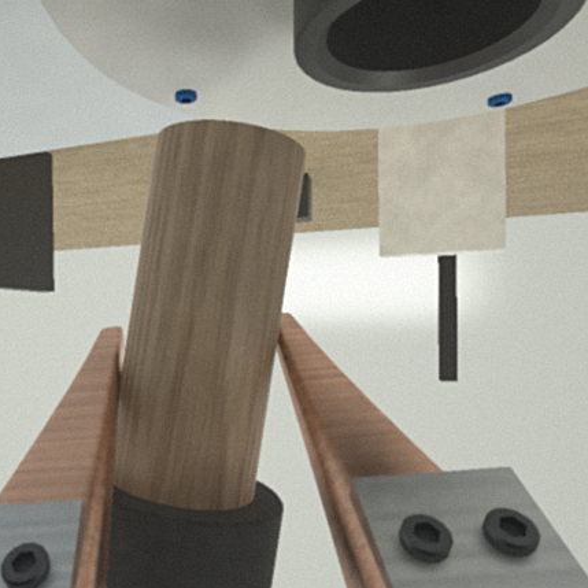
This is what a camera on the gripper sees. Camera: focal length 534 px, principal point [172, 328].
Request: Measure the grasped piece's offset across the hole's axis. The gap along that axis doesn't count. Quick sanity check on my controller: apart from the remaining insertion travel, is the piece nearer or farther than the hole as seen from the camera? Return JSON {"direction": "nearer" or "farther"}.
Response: {"direction": "farther"}
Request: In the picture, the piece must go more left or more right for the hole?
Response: More right
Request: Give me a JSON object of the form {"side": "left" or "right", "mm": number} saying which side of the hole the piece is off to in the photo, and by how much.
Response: {"side": "left", "mm": 28.6}
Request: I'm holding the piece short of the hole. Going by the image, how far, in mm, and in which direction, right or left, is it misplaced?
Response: 28.6 mm, left
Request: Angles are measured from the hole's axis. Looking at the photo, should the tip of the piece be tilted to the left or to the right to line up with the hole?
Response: To the left.
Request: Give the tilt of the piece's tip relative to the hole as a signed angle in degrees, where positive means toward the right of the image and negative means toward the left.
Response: +9°
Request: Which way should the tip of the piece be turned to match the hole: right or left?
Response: Left
